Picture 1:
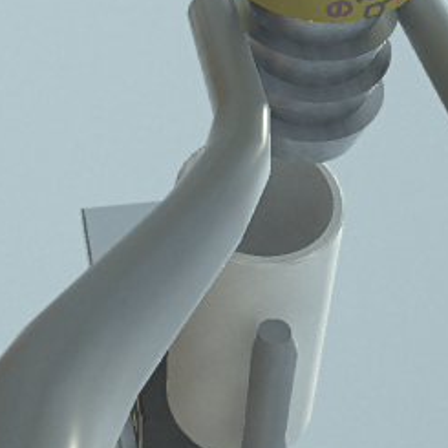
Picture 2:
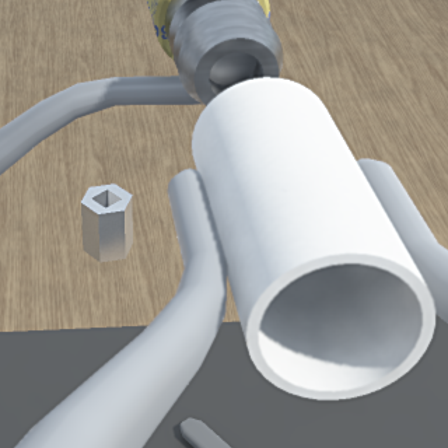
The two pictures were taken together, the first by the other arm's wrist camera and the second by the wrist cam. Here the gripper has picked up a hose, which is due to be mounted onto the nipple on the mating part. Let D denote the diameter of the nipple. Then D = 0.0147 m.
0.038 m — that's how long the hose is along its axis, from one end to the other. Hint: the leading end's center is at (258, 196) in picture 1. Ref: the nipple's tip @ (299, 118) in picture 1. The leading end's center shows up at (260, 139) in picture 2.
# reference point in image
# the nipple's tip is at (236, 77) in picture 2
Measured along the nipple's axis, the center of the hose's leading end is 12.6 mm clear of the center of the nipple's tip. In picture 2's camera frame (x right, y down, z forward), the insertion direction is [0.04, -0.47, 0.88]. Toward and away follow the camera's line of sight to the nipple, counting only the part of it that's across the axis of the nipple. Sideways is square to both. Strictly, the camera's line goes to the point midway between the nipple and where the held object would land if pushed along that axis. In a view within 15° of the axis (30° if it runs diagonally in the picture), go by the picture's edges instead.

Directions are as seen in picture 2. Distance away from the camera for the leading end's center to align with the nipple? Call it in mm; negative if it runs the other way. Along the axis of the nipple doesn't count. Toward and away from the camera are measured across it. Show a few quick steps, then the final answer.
Picture 2: leading end at (260, 139), nipple at (236, 77)
Picture 1: leading end at (258, 196), nipple at (299, 118)
Let g be the gap along the axis, d the offset away from picture 2's camera, and s the offset to the right in picture 2
s ≈ -0.2 mm
In picture 2 it looks 8.4 mm out along the axis: 0.45 g + 0.89 d = 8.4
In picture 1 it looks 8.6 mm out along the axis: 0.67 g - 0.02 d - 0.74 s = 8.6
Solving: g = 12.7 mm, d = 3.0 mm
So: -3.0
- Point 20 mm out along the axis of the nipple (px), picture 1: (283, 243)
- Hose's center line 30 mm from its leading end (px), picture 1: (242, 357)
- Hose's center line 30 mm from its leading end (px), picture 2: (319, 279)
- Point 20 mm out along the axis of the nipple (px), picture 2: (266, 147)
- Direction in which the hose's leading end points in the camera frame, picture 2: [0.04, -0.47, 0.88]
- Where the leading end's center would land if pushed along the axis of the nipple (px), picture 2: (242, 95)
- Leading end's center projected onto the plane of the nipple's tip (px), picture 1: (266, 114)
